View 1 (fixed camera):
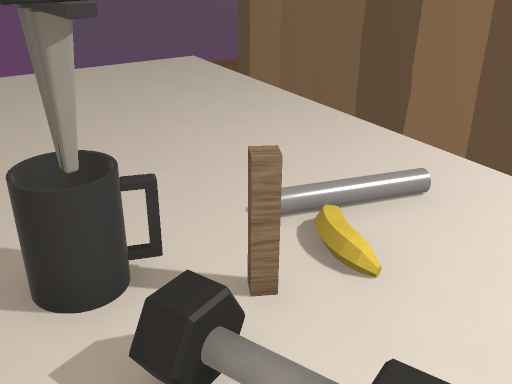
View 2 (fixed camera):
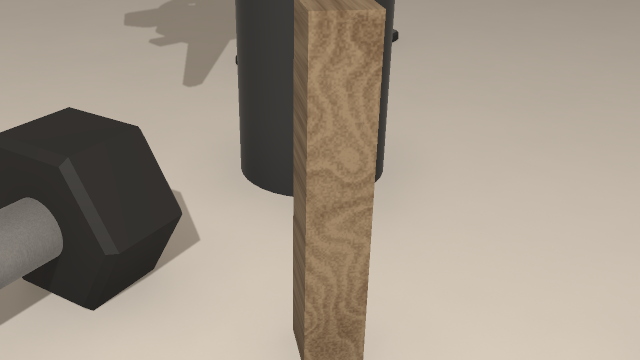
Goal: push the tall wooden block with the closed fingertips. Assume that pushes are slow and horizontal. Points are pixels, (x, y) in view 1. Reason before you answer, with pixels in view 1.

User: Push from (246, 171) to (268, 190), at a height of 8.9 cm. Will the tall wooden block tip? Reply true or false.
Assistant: Center of mass: (263, 223)
The push is 8.9 cm up, and the edge of the base is 1.2 cm past the center of mass.
Tipping takes table friction over about 0.1, and most tables have more.
Answer: true
